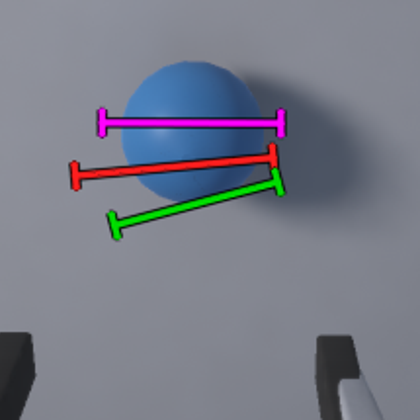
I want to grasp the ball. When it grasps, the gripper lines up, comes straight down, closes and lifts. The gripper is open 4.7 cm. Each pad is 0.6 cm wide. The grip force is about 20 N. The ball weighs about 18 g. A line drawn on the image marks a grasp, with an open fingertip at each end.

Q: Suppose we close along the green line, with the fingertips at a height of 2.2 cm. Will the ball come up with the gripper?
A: No
